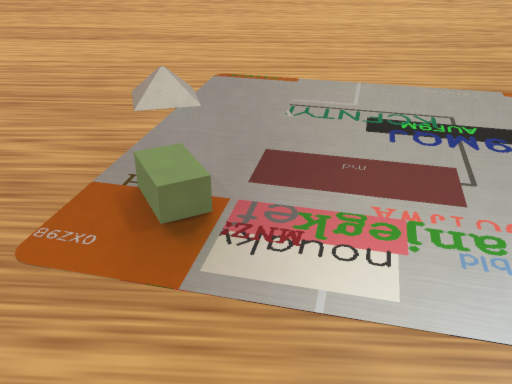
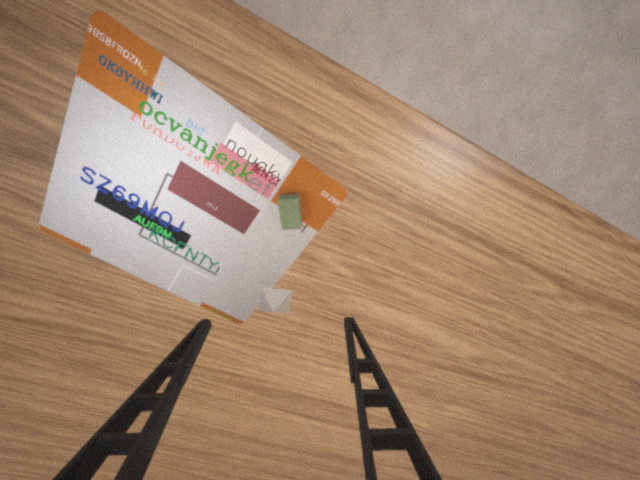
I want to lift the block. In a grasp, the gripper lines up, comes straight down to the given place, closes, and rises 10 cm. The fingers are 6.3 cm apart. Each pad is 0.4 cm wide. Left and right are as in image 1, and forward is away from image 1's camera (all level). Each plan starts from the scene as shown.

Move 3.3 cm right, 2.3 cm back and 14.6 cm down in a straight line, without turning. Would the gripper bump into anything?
No

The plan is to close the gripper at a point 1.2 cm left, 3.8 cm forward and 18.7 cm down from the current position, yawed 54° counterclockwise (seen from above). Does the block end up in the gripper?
No.

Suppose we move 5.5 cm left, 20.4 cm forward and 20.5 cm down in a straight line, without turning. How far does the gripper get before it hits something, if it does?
About 28.4 cm

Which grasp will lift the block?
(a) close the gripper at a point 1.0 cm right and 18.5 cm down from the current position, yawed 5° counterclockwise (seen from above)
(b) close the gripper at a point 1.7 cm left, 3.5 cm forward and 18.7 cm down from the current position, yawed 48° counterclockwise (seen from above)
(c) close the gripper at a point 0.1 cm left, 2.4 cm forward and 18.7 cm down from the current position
(c)

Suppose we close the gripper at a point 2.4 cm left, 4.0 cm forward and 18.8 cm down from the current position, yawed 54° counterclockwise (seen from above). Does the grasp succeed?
No

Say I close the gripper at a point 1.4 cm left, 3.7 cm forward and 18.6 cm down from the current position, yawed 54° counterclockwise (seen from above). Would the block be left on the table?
Yes

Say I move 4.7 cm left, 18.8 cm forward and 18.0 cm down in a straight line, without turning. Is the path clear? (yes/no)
yes

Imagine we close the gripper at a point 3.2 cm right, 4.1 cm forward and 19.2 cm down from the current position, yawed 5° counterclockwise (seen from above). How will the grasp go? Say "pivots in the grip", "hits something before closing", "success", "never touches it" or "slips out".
hits something before closing

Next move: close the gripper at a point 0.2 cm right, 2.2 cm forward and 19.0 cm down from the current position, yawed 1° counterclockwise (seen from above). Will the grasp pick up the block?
Yes.

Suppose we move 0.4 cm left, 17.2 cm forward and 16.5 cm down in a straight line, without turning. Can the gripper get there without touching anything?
Yes.
